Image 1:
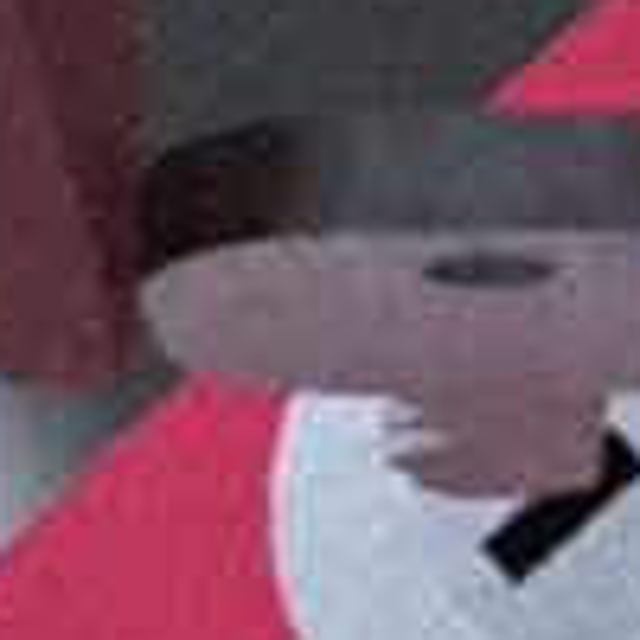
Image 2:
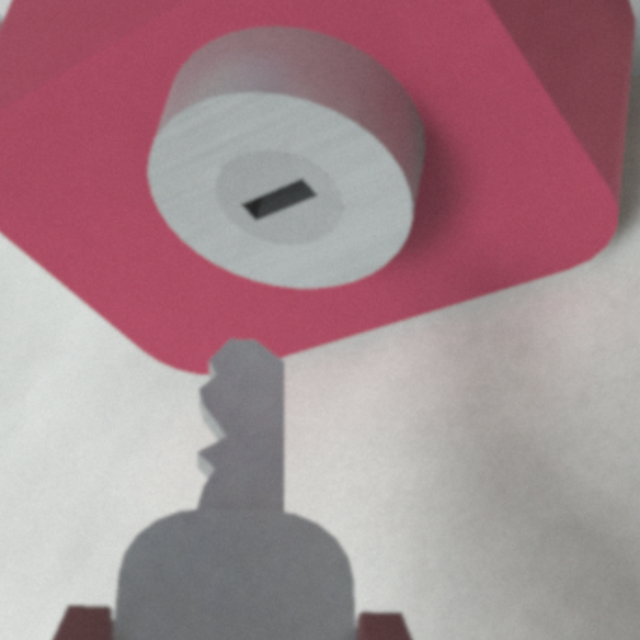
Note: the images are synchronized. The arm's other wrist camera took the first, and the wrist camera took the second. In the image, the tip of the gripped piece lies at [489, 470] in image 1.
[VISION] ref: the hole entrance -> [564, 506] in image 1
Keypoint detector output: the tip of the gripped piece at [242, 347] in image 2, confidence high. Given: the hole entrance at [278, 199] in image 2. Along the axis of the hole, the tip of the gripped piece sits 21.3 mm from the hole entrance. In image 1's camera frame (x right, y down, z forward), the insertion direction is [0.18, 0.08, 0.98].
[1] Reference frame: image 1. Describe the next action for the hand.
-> Swing the gripped piece's tail end 11° left and 9° down in the image, pivoting on its tip. Turn it 40° counterclockwise, as seen from its tail end. Move the gripped piece 1 mm down in the image. Then push it straight in.
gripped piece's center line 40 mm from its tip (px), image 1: [486, 198]
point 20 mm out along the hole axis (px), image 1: [487, 495]
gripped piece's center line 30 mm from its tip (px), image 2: [236, 593]
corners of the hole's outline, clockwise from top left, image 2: [240, 204], [302, 177], [318, 195], [256, 220]
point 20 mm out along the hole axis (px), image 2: [241, 343]
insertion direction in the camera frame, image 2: [0.20, -0.88, 0.44]
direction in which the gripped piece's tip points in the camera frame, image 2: [0.00, -0.82, 0.58]
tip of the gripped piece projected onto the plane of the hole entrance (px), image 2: [282, 193]
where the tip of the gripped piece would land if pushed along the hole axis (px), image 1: [570, 485]

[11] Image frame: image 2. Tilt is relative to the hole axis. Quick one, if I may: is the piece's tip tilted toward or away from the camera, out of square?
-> Away

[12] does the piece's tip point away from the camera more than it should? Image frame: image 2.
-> yes
